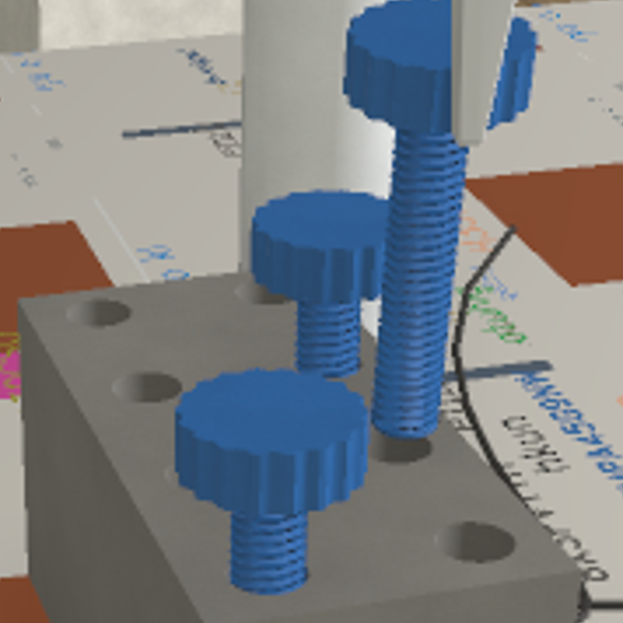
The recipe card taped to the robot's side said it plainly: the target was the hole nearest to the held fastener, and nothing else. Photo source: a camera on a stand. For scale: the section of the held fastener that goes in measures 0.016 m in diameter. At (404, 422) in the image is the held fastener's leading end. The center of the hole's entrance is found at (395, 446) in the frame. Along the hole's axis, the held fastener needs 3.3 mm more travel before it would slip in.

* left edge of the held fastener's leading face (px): (372, 420)
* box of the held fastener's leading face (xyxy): [372, 405, 435, 439]
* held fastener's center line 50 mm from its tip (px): (423, 226)
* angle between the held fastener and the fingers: 0°
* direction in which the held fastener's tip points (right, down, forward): [0.01, 0.80, 0.60]
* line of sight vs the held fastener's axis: 58°
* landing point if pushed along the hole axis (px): (403, 435)
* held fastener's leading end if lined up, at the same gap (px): (395, 433)
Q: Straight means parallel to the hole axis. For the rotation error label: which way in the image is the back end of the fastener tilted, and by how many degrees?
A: Right, 2°
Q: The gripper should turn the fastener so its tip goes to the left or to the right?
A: So the tip goes to the right.
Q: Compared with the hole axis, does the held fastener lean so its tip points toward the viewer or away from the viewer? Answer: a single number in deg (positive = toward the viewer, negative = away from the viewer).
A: -6
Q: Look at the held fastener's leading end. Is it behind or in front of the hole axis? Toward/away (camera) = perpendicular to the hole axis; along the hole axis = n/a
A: behind
